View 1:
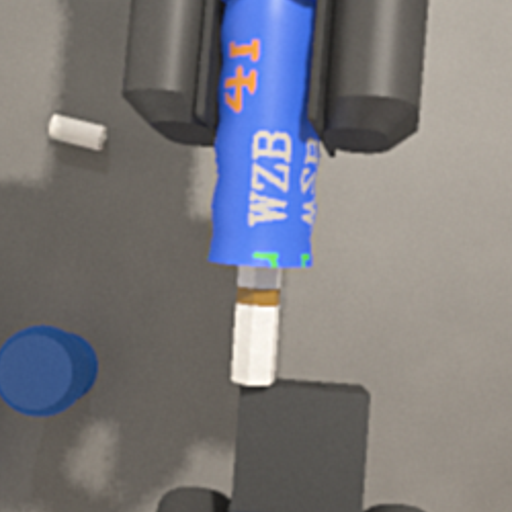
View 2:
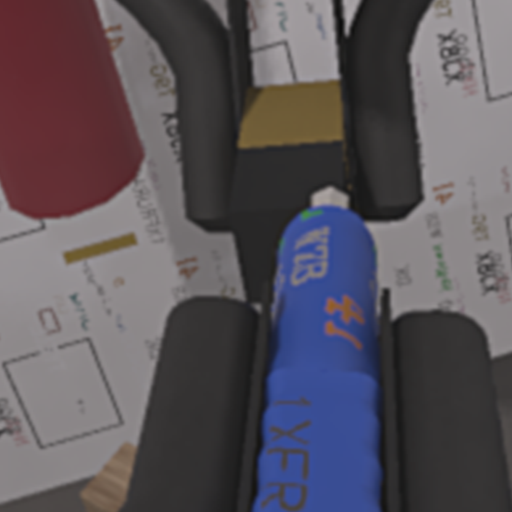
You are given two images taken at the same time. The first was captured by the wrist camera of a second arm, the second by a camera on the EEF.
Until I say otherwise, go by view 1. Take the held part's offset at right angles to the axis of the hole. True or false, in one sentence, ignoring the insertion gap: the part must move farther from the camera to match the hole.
True, it must move farther from the camera.

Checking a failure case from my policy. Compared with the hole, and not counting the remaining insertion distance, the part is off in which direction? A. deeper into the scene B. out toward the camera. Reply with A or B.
B

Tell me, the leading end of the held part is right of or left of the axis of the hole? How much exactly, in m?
Left, 0.0046 m

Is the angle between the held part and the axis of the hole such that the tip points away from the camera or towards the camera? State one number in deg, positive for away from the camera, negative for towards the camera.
7

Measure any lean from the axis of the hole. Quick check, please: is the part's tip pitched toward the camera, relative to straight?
No

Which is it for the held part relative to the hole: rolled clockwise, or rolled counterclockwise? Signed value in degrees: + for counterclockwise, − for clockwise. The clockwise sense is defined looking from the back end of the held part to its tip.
-8

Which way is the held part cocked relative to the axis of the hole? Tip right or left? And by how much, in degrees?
0 deg

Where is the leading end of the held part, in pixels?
(253, 381)

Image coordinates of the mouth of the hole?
(305, 384)

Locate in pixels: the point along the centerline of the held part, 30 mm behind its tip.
(276, 18)

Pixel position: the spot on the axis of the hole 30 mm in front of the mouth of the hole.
(328, 62)

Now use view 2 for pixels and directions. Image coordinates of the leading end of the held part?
(330, 203)

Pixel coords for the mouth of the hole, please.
(292, 256)

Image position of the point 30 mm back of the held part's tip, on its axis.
(321, 427)

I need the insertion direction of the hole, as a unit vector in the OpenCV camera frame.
[0.08, -0.44, 0.90]

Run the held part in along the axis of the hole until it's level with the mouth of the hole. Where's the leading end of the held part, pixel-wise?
(330, 201)

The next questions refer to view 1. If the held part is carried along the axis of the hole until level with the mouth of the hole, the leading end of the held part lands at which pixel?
(252, 385)

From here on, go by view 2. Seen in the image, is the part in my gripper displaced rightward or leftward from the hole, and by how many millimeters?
Rightward, 3.4 mm

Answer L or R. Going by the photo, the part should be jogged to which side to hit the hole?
L
